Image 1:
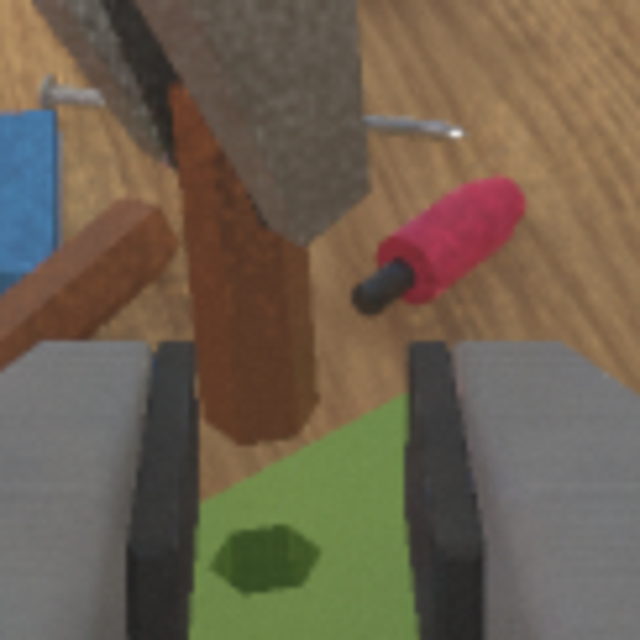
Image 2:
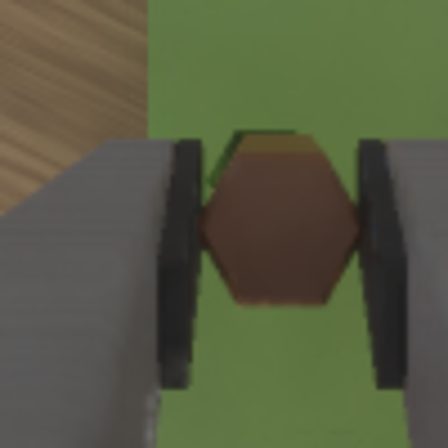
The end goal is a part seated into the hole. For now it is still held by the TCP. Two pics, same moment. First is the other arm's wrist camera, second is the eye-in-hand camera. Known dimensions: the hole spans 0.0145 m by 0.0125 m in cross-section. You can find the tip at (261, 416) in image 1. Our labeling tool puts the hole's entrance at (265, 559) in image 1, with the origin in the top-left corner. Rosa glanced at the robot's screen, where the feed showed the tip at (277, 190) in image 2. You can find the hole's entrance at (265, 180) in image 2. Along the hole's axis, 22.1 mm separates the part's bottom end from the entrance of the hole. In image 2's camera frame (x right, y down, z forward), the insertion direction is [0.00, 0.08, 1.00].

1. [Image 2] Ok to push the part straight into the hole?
No. Shift the part 1.4 mm left. Then push it straight in.
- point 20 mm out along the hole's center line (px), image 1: (254, 426)
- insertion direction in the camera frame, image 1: [0.07, 0.89, 0.46]
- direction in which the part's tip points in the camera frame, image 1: [0.07, 0.89, 0.46]
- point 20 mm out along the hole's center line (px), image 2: (265, 191)
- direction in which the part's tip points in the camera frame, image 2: [0.00, 0.08, 1.00]
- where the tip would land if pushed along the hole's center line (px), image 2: (276, 178)
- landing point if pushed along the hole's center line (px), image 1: (274, 563)

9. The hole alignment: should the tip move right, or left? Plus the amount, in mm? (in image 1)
left, 1.0 mm
